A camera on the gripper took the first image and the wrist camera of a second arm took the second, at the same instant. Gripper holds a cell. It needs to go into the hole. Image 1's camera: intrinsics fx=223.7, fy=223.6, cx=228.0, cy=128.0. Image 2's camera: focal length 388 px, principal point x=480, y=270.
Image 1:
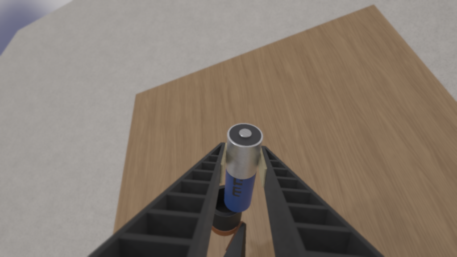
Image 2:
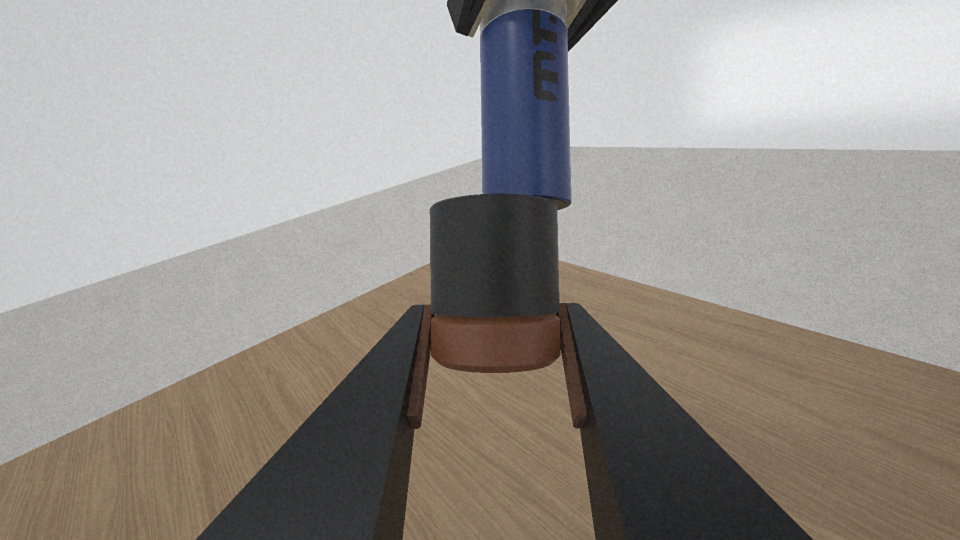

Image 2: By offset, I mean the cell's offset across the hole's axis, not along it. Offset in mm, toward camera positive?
-5.4 mm
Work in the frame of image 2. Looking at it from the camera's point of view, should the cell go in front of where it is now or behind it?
front
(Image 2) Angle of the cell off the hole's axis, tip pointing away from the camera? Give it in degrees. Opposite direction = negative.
0
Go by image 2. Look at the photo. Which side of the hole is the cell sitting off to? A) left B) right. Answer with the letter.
B
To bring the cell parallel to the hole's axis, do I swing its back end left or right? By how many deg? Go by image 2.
0°
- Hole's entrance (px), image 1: x=225, y=199
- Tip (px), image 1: x=237, y=200
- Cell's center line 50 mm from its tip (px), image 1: x=242, y=157
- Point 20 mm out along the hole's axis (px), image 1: x=226, y=184
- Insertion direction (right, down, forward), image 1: [-0.04, 0.76, 0.65]
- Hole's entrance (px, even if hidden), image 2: x=493, y=207
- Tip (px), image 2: x=526, y=207
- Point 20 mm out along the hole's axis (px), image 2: x=491, y=120
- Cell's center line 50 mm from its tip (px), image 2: x=522, y=3
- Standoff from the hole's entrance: 1.0 mm
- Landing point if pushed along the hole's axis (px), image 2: x=526, y=211
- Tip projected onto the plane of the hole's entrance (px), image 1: x=237, y=200
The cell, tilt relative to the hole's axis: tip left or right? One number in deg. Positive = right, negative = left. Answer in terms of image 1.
0
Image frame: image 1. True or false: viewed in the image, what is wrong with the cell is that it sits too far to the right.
True
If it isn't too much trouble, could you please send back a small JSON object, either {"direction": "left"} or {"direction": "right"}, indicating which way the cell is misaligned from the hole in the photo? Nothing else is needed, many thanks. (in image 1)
{"direction": "right"}
